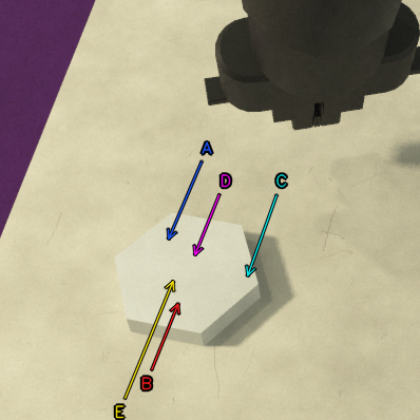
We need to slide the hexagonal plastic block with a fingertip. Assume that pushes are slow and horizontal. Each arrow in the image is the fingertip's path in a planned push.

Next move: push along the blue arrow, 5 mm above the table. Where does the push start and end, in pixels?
From (201, 161) to (168, 238)

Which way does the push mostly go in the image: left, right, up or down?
down

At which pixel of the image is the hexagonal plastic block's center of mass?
(187, 277)

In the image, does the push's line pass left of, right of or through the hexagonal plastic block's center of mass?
Left of it

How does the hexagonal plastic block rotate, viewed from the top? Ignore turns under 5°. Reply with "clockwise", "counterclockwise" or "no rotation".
counterclockwise
